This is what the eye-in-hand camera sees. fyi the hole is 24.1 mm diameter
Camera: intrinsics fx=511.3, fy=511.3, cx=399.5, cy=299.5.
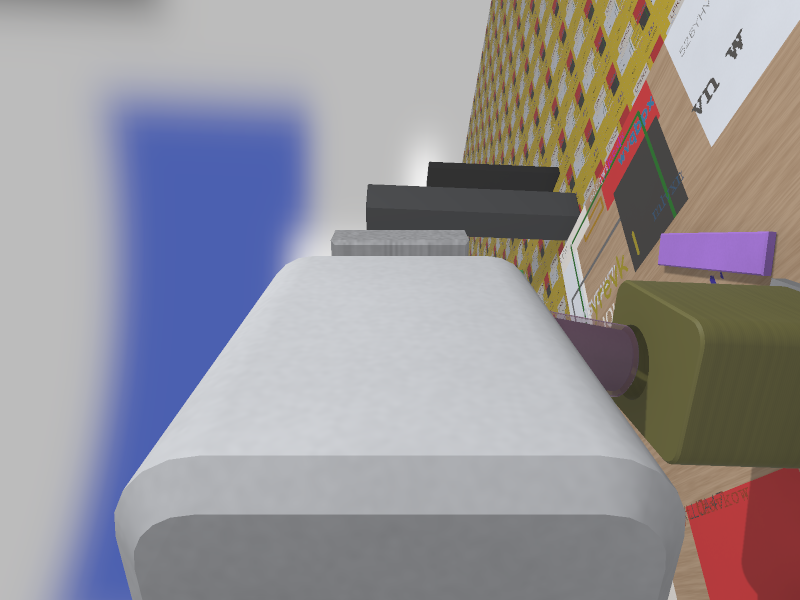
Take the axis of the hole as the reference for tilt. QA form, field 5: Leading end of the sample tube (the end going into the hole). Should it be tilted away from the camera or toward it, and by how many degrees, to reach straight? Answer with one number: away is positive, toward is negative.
-5°
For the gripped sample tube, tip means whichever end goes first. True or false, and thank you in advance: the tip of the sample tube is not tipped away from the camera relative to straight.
False
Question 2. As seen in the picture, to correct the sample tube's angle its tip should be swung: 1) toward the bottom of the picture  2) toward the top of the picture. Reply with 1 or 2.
2
